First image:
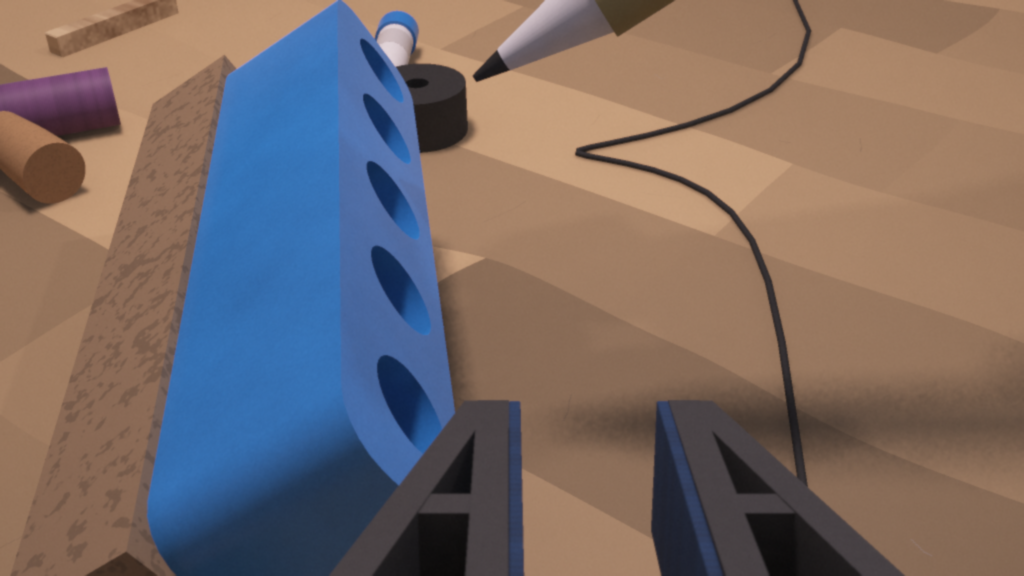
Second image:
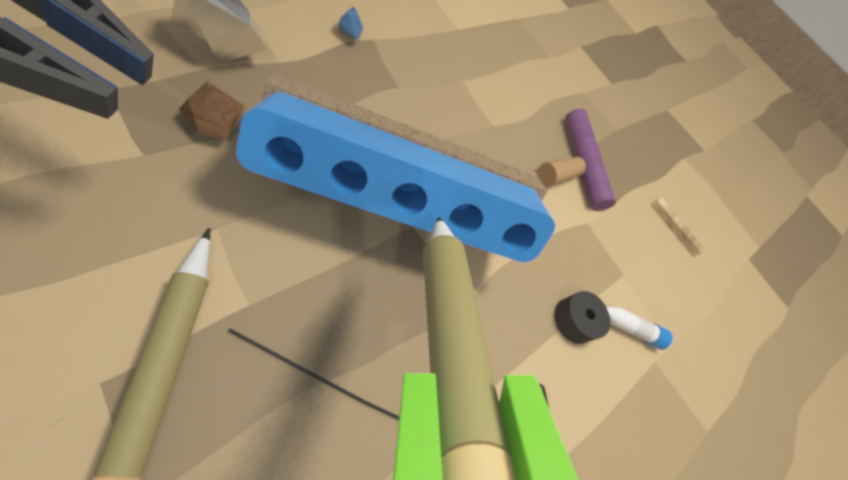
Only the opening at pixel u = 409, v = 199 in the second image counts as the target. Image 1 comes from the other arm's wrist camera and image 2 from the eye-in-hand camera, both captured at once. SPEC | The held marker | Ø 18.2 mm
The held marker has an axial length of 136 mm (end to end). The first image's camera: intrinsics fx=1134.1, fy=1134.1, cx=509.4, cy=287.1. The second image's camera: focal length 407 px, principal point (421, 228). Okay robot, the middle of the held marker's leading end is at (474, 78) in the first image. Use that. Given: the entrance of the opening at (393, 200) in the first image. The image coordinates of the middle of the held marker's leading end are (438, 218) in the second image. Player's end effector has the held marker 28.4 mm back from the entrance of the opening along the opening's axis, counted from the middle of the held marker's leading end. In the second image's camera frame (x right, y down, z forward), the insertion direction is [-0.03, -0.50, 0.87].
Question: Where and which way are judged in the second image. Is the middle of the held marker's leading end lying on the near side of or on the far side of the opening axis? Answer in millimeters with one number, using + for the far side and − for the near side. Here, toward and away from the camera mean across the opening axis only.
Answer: -2.1
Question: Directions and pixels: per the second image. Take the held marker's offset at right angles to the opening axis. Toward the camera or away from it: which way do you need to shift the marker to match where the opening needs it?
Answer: Away
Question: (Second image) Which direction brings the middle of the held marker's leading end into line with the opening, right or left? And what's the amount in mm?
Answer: 14.9 mm left
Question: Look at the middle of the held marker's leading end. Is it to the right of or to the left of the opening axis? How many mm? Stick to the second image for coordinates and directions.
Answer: 14.9 mm right
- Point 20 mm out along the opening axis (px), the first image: (468, 152)
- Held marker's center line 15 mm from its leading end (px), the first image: (531, 41)
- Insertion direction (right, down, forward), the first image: [-0.84, 0.50, 0.21]
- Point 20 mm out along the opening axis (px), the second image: (409, 216)
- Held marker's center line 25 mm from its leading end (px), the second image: (442, 245)
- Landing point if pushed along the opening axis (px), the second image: (435, 194)
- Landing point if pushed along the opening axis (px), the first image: (369, 146)
